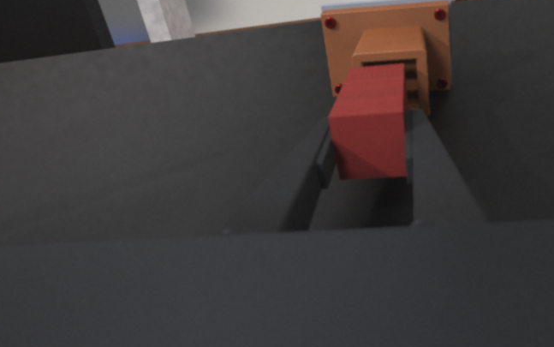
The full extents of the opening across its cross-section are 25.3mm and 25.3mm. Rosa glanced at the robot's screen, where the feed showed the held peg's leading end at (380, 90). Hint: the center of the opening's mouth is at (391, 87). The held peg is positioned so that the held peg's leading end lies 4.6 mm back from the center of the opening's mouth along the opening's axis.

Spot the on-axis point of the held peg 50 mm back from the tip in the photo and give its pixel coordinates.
(370, 144)

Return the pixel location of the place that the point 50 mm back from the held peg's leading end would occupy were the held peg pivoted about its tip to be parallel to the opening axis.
(370, 144)

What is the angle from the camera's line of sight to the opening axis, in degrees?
21°

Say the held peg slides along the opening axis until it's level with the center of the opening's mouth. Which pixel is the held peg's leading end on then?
(380, 87)

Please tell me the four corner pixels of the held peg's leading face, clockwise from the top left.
(350, 67), (404, 63), (408, 112), (357, 116)

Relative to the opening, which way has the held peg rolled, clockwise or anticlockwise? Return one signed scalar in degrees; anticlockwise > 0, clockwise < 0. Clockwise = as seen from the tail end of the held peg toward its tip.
1

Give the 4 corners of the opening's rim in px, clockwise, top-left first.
(362, 63), (416, 60), (419, 109), (368, 112)

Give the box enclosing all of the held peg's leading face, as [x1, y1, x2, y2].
[350, 63, 408, 116]

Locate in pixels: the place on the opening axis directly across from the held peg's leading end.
(391, 90)

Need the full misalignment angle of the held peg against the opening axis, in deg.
0°
